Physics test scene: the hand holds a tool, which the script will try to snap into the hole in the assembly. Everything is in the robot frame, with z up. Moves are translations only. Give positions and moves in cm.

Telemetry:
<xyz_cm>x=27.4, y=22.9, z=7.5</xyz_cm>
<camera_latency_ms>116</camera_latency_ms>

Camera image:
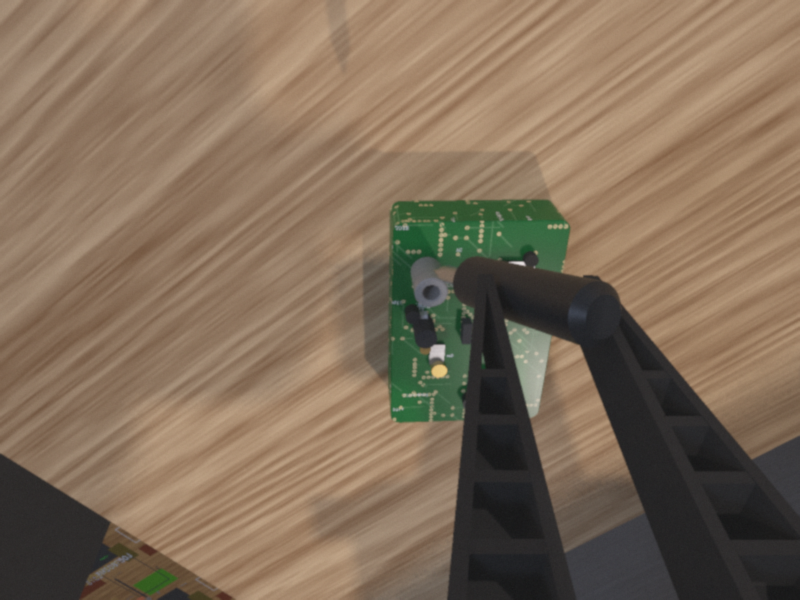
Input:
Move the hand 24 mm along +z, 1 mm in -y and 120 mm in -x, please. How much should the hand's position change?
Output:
x=-12.0, y=-0.1, z=2.4
